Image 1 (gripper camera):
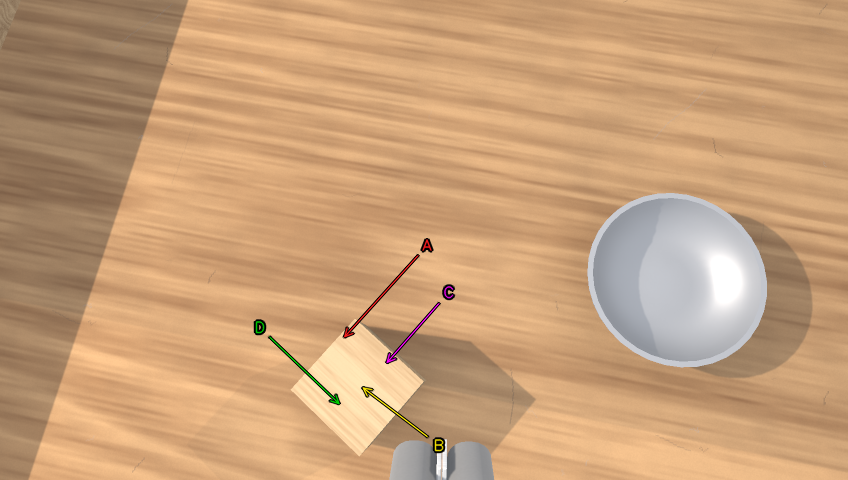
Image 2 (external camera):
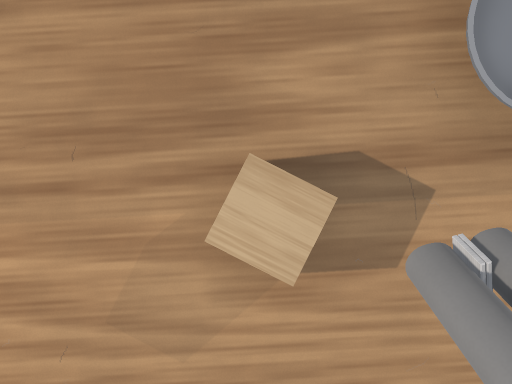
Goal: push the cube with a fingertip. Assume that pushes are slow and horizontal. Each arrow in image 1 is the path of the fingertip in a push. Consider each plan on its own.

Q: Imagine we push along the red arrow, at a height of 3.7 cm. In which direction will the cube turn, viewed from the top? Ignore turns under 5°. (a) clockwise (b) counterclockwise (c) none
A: b

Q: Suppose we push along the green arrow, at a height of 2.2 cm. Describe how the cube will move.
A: It slides, and turns counterclockwise by about 55° (seen from above).
